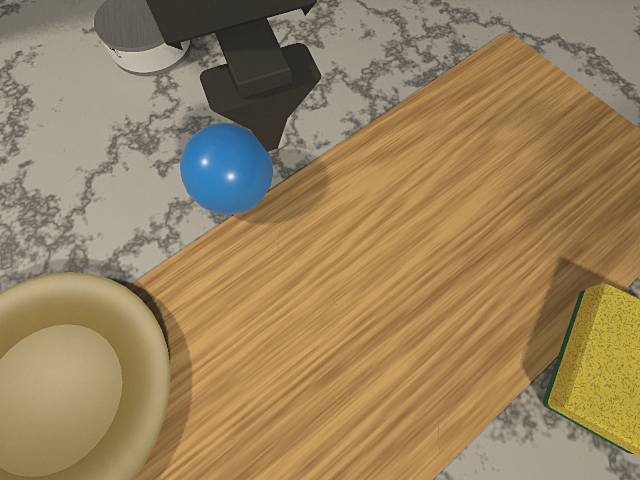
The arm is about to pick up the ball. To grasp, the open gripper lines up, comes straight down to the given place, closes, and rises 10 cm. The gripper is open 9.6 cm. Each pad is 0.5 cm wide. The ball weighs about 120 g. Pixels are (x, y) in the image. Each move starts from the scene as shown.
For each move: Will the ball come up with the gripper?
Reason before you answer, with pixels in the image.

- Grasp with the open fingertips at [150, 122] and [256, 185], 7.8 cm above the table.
Way in: clear.
Between the pads: nothing. They close 0.7 cm short of it.
Answer: No.

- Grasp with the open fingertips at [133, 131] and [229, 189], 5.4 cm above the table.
Way in: a finger hits the ball at [228, 183].
Answer: No.
